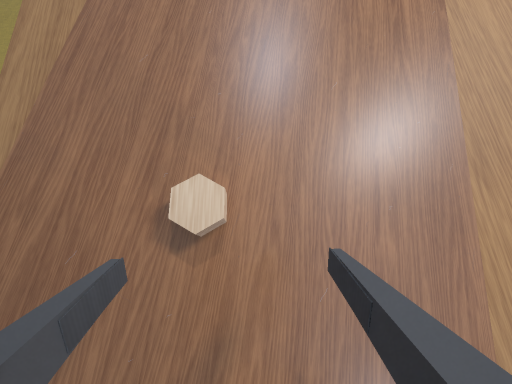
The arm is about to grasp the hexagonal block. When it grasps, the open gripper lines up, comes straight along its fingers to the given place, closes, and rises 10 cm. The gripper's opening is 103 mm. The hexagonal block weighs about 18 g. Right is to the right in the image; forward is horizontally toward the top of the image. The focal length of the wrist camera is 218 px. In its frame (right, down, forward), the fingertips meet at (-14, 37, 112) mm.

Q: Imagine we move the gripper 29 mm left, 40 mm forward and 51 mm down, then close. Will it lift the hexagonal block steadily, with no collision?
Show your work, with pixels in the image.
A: Open fingertips: (131, 209) and (264, 204)
Their height above the table: 14 mm
Way in: clear.
The fingers overlap it by 12 mm from their tips.
Width at the pads: 40 mm
Once gripped, the pads press on it head-on.
Weight: about 18 g
Center of mass: (200, 205)
The pads can hold that.
Answer: Yes.
